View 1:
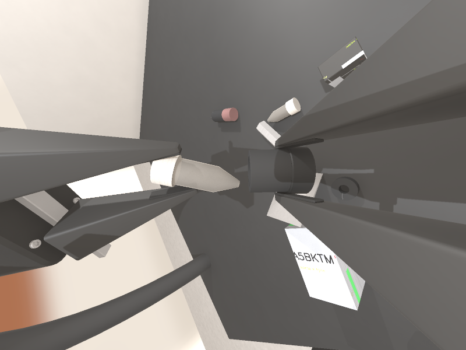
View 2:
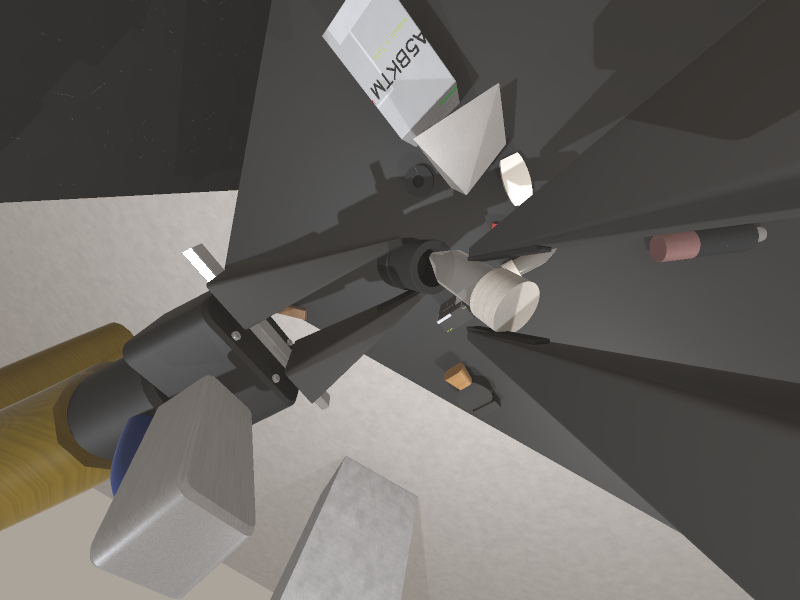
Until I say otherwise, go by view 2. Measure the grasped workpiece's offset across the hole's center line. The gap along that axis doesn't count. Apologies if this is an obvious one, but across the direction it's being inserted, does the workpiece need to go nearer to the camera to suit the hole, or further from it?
further
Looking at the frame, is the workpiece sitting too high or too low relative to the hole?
Too high
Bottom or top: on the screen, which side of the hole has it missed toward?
top
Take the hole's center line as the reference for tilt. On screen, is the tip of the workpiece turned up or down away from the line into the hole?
up
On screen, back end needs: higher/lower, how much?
Higher, 16.8°
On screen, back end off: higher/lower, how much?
Lower, 16.8°
